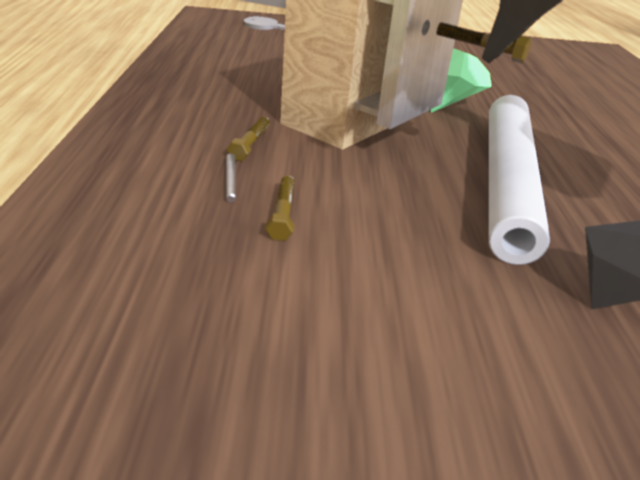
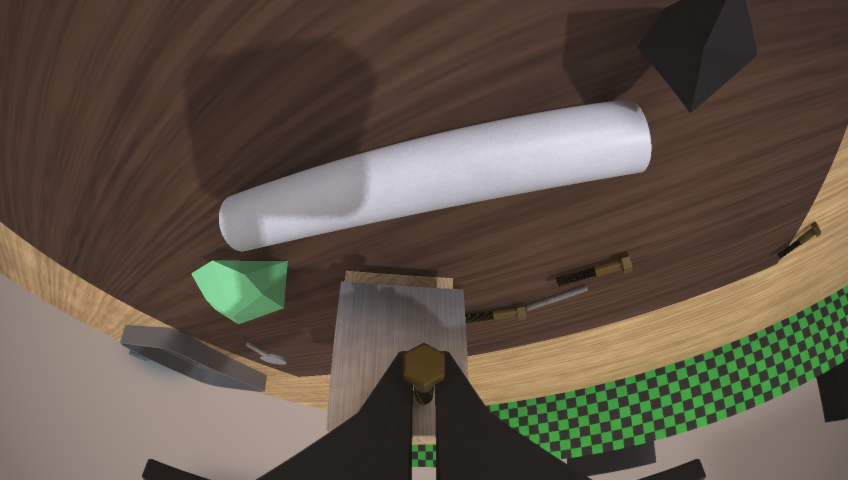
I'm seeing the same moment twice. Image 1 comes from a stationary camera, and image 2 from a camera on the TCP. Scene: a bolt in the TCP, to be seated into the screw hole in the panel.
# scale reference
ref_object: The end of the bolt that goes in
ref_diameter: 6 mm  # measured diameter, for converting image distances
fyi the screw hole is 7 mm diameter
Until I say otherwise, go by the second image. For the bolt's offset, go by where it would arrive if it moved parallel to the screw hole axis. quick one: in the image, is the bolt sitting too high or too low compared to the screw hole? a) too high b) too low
b
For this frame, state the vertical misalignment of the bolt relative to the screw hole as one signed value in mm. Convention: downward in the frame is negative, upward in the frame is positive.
-1 mm
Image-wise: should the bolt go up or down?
Up
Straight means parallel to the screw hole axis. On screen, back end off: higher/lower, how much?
Higher, 2°
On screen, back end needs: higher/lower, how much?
Lower, 2°
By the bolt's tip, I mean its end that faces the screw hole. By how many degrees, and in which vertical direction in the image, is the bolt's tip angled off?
2° down
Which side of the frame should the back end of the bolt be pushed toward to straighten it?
Right
